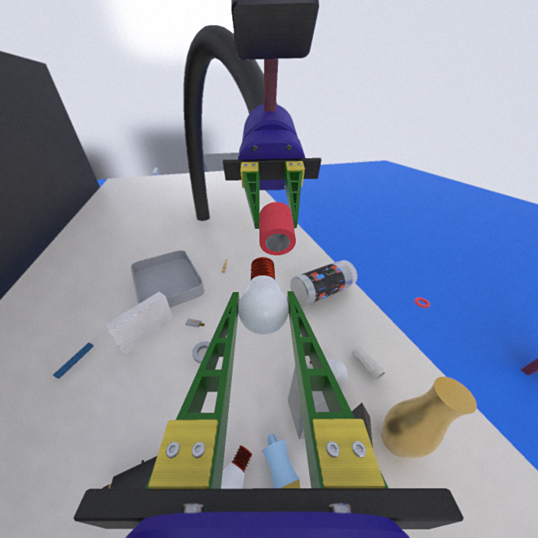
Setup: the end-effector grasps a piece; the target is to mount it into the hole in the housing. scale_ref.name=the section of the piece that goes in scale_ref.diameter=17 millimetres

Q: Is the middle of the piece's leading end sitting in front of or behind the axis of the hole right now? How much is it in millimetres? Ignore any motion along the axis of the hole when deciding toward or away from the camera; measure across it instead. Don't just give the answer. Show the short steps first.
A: Leading end at [262, 264], hole at [277, 242]
Gap along the axis ≈ 11.2 mm
Pushed straight in, it lands at [262, 253]
Its miss has a component of 9.4 px away from the viewer
Scale that way ≈ 0.98 px/mm
Offset = 9.4 / 0.98 = 9.6 mm
So: behind, 9.6 mm
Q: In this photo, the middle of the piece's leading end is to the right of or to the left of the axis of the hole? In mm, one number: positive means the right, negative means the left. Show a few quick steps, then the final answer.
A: Leading end at [262, 264], hole at [277, 242]
Gap along the axis ≈ 11.2 mm
Pushed straight in, it lands at [262, 253]
Its miss has a component of 15.6 px to the left
Scale that way ≈ 1.37 px/mm
Offset = 15.6 / 1.37 = 11.4 mm
So: -11.4
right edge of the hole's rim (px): [289, 242]
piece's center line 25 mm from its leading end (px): [263, 293]
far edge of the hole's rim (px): [277, 251]
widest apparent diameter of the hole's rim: 24 px
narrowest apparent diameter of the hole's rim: 18 px
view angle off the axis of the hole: 43°
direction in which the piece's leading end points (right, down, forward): [0.00, -0.77, 0.64]
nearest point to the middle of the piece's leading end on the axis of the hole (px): [278, 254]
